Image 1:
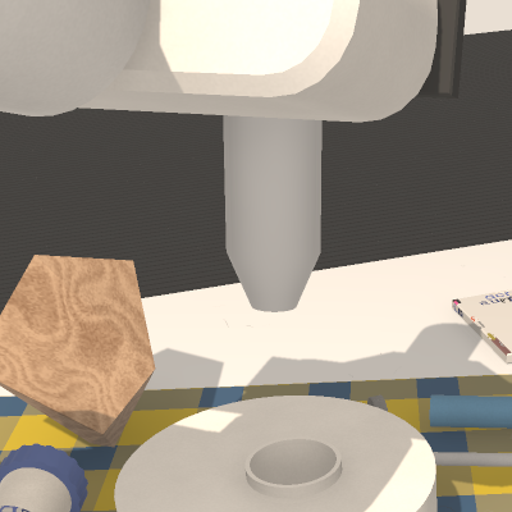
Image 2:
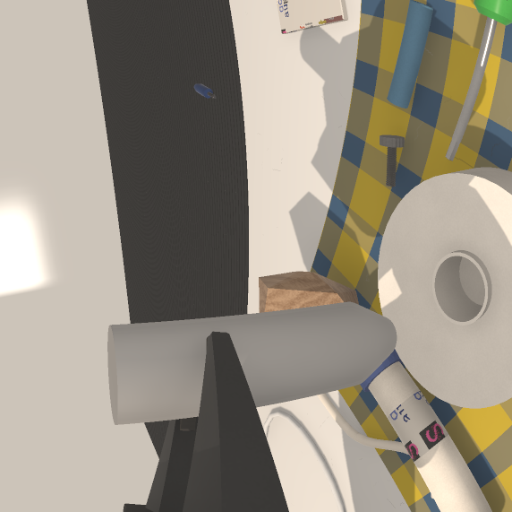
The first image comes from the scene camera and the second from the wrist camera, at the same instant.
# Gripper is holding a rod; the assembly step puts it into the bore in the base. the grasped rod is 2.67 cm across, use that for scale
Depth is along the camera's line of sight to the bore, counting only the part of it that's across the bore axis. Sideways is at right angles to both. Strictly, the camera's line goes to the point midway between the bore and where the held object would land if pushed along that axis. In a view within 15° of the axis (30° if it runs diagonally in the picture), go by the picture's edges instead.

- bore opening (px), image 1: (293, 461)
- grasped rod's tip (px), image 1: (274, 305)
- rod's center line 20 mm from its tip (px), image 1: (273, 237)
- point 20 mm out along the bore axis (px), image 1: (287, 406)
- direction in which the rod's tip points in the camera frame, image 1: [-0.03, 0.92, 0.39]
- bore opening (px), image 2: (458, 289)
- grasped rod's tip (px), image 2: (383, 336)
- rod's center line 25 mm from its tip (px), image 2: (328, 348)
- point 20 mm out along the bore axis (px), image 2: (435, 302)
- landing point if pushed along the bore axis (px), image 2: (461, 294)
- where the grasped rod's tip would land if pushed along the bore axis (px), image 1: (290, 464)
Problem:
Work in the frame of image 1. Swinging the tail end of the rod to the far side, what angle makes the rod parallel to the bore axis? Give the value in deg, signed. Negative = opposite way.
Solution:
-8
